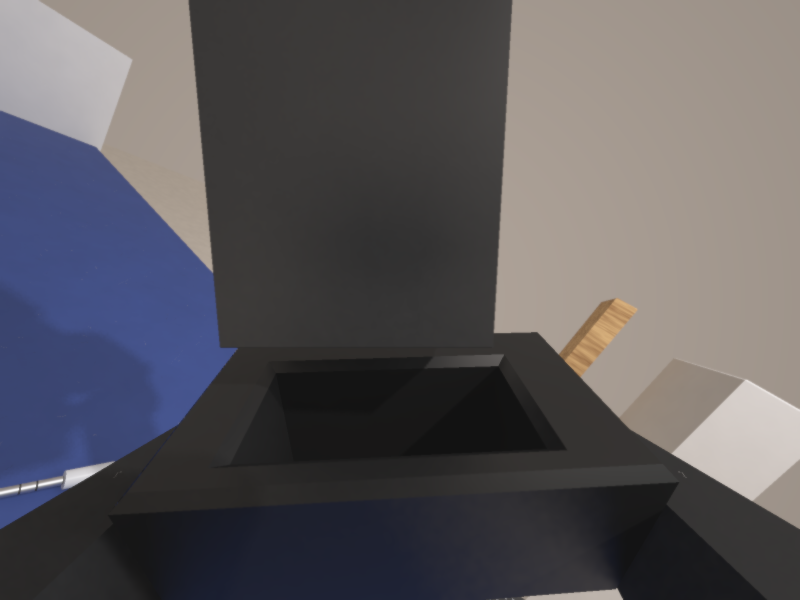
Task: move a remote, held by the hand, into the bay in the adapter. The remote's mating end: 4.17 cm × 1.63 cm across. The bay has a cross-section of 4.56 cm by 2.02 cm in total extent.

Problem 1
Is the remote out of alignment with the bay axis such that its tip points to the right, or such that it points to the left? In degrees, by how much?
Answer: 1 degree left

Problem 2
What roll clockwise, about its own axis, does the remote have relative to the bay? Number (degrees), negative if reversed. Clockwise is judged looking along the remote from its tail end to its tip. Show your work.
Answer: Across its tip, its midline runs from [246, 334] to [478, 334]
Matched to the bay, that would run from [243, 335] to [477, 332]
So it's rolled about 2° clockwise
Final answer: +2

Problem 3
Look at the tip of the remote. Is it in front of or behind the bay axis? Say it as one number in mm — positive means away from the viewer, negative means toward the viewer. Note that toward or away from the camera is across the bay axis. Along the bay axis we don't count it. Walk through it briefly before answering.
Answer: Tip at [363, 334], bay at [391, 397]
Gap along the axis ≈ 8.8 mm
Pushed straight in, it lands at [365, 373]
Its miss has a component of 25.4 px away from the viewer
Scale that way ≈ 3.67 px/mm
Offset = 25.4 / 3.67 = 6.9 mm
Final answer: +6.9

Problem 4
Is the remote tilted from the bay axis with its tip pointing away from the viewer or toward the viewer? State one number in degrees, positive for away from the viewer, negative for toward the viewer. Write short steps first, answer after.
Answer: If it were straight, the remote would be seen about 59° from end-on
It's seen about 75° from end-on
Its tail end leans 75 - 59 = 16° away from the viewer, so its tip points toward the viewer
Final answer: -16

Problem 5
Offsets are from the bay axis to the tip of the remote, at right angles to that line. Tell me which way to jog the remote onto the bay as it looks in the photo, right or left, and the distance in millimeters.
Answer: Right, 4.6 millimeters

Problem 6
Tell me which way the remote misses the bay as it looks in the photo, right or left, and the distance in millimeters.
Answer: Left, 4.6 millimeters

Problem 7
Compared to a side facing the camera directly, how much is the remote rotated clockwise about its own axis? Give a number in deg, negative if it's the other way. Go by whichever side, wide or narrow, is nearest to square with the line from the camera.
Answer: +6
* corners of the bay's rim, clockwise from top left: [274, 366], [499, 359], [549, 440], [227, 456]
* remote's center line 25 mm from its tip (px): [361, 188]
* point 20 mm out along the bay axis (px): [390, 290]
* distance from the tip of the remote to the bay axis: 8.3 mm
